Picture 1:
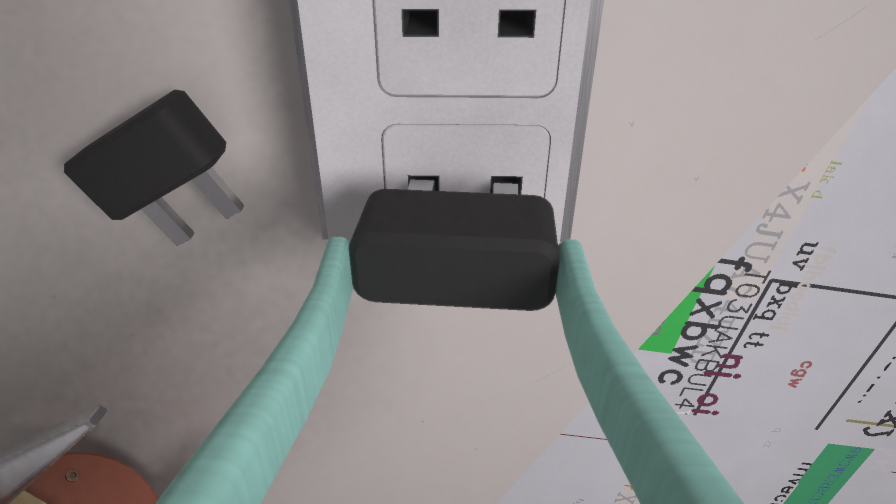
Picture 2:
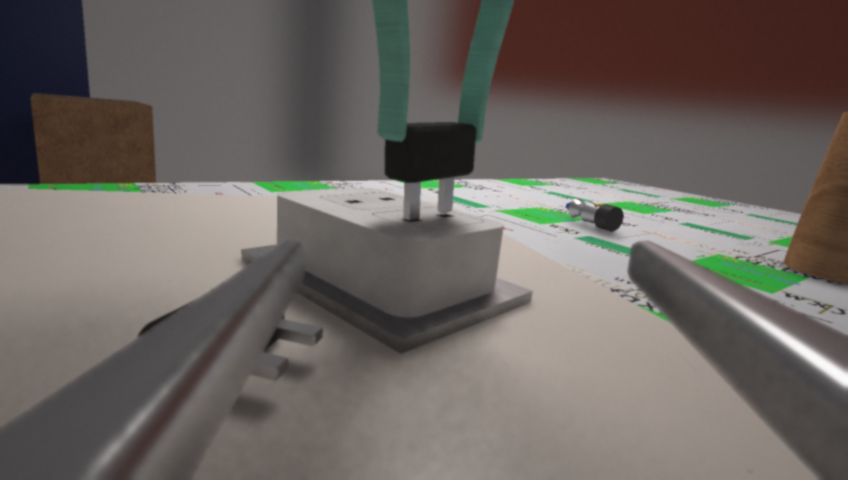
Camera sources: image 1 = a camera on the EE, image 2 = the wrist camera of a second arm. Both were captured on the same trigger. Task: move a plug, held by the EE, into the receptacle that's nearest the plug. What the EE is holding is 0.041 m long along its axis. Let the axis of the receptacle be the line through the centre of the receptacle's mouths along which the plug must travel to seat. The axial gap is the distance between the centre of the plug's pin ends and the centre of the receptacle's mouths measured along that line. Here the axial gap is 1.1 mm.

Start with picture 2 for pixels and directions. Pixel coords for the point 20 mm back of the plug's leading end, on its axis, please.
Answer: (430, 171)
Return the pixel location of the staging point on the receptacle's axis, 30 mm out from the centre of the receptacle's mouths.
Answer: (435, 151)
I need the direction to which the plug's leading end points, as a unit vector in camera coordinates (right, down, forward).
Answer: [-0.04, 0.95, 0.30]
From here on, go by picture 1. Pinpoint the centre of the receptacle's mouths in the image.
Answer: (465, 186)
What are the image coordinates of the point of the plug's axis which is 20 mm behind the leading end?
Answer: (458, 226)
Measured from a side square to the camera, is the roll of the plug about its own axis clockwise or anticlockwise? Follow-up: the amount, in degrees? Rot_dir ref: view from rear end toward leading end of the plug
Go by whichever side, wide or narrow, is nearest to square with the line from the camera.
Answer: 5.7° anticlockwise
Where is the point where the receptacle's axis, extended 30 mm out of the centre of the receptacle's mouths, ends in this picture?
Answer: (466, 248)
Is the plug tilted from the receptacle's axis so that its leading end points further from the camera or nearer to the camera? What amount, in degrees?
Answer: 0.4° further
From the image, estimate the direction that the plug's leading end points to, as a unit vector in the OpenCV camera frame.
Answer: [0.08, -0.55, 0.83]
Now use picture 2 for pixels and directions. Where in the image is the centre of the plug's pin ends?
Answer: (428, 215)
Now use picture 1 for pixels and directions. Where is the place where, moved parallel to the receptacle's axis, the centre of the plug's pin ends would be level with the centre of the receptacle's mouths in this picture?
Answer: (463, 185)
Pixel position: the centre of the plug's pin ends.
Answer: (463, 187)
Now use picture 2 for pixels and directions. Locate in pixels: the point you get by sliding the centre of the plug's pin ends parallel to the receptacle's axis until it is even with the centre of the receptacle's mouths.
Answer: (428, 217)
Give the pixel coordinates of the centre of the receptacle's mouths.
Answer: (429, 217)
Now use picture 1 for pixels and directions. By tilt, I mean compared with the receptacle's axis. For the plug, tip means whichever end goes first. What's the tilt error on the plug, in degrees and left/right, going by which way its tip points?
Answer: 4.0° right
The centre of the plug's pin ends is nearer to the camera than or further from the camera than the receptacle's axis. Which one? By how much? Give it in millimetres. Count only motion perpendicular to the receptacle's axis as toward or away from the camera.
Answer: 0 mm
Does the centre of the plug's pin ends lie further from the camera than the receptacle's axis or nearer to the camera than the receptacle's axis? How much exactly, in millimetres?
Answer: 0 mm
